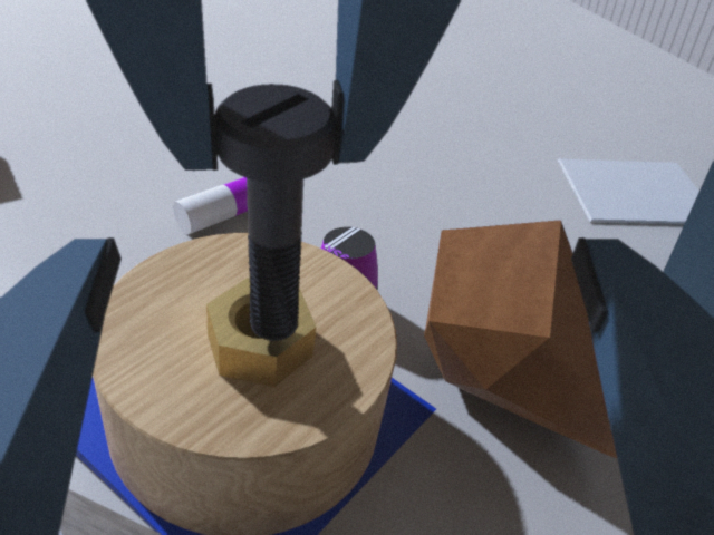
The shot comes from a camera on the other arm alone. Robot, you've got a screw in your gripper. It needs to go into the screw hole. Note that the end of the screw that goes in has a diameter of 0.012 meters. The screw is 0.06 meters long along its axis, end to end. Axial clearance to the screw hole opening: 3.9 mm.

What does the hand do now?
Tilt the screw's tail end 2 deg to the right, pivoting on its tip. Move the screw 3.4 mm to the left and 6.7 mm away from the viewer. Then push it straight in.

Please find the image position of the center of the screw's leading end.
x=274, y=324

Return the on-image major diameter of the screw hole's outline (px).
52 px

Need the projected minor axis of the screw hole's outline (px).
37 px

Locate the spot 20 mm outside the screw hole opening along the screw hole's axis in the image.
x=263, y=256

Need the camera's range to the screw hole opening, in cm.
17.9 cm

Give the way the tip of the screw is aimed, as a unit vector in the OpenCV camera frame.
[-0.08, 0.73, 0.68]

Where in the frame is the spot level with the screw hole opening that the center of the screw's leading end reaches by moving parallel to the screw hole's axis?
x=273, y=335

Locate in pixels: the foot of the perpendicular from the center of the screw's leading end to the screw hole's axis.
x=261, y=304

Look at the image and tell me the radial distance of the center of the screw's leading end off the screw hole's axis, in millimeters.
7.5 mm
